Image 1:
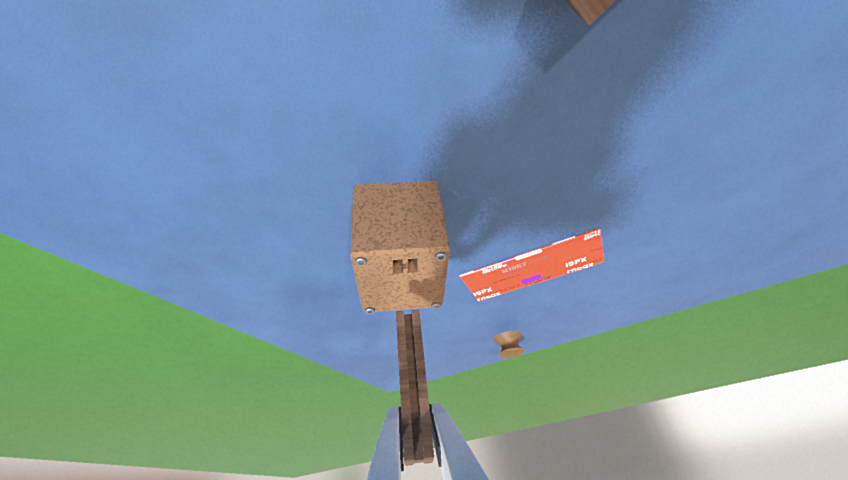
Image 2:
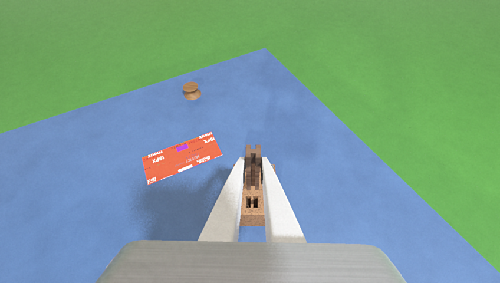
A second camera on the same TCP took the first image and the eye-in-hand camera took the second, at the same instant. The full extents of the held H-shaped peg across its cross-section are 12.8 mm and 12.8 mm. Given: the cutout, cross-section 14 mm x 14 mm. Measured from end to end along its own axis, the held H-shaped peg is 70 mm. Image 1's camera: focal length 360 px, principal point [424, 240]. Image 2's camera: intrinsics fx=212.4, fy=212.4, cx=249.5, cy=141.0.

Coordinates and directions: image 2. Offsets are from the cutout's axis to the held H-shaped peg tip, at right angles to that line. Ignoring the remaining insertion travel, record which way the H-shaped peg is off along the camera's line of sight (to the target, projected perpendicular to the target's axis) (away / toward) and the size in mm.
Away, 10 mm

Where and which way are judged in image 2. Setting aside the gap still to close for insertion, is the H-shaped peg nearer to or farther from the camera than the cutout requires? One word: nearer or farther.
farther

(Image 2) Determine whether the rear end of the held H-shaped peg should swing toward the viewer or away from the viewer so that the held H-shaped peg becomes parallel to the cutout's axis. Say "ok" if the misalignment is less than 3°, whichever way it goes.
ok
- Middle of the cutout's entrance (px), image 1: [405, 267]
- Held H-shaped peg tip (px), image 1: [407, 315]
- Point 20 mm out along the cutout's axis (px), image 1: [408, 297]
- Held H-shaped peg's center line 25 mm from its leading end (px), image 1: [411, 359]
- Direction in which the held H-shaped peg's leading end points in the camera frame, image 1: [-0.10, -0.77, 0.63]
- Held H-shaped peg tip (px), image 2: [252, 184]
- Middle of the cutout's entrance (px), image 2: [252, 201]
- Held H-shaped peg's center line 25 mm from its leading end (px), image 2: [252, 174]
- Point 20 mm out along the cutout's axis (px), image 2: [252, 195]
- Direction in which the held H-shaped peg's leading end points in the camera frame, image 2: [0.01, 0.57, 0.82]
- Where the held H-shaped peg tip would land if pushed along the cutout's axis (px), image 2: [252, 193]
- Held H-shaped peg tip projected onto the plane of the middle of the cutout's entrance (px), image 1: [404, 277]
